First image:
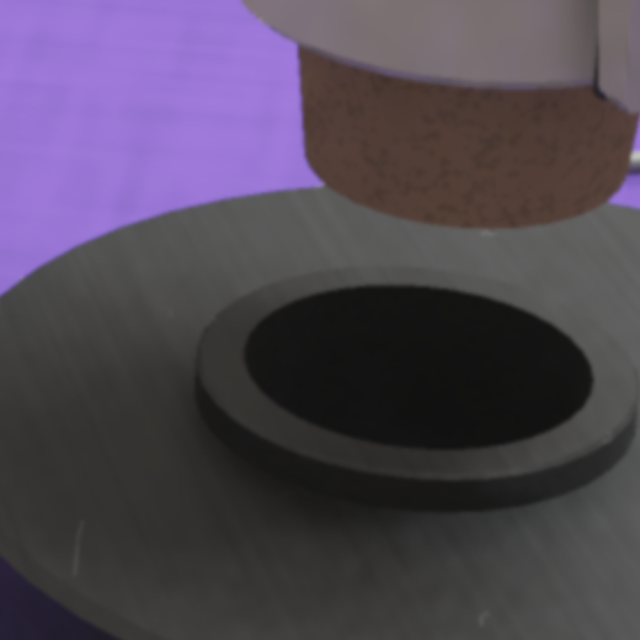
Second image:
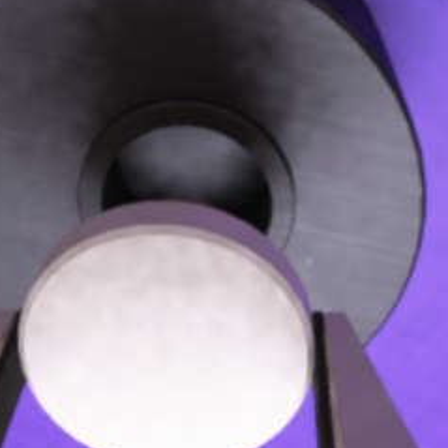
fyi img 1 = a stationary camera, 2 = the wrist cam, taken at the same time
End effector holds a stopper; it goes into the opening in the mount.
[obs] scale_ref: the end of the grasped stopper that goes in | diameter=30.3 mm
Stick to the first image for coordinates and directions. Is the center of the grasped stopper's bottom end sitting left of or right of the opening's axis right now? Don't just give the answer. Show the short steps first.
Leading end at (465, 155), opening at (418, 363)
Gap along the axis ≈ 19.5 mm
Pushed straight in, it lands at (445, 357)
Its miss has a component of 25.6 px right
Scale that way ≈ 11.26 px/mm
Offset = 25.6 / 11.26 = 2.3 mm
So: right
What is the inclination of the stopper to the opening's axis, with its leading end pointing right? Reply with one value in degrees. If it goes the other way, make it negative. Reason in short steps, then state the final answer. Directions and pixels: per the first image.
Leading end at (465, 155)
10 mm back along its center line: (474, 47)
If it were straight, that would be at (476, 46)
The difference has a component of 2.0 px left
At about 11.93 px/mm, that's 2.0 / 11.93 = 0.2 mm
Its tail end leans asin(0.2 / 10) = 1° that way, so its leading end points right
So: 1
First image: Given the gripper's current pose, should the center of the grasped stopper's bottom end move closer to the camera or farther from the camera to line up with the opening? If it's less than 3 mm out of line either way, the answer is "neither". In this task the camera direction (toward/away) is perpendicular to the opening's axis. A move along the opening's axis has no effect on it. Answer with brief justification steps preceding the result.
The first image: leading end at (465, 155), opening at (418, 363)
The second image: leading end at (180, 276), opening at (187, 207)
Let g be the gap along the axis, d the offset away from the first image's camera, and s the offset to the right in the first image
s ≈ 2.3 mm
In the first image it looks 18.0 mm out along the axis: 0.89 g + 0.46 d = 18.0
In the second image it looks 0.5 mm across the axis (right is positive): 0.91 d - 0.41 s = 0.5
Solving: g = 19.4 mm, d = 1.6 mm
So: neither
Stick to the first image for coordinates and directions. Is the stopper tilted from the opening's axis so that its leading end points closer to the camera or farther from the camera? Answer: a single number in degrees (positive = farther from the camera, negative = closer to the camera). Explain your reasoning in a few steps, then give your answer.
If it were straight, the stopper would be seen about 66° from end-on
It's seen about 65° from end-on
Its tail end leans 66 - 65 = 1° closer to the camera, so its leading end points farther from the camera
So: 1
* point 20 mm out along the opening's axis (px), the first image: (438, 155)
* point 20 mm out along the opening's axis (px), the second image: (179, 263)
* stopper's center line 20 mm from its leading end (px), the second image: (169, 343)
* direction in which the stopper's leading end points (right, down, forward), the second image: [-0.01, -0.55, 0.84]
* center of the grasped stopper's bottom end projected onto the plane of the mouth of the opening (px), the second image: (188, 221)
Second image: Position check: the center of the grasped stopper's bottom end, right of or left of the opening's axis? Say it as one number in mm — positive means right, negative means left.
0.5
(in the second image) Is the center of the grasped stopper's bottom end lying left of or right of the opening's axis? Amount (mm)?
right, 0.5 mm
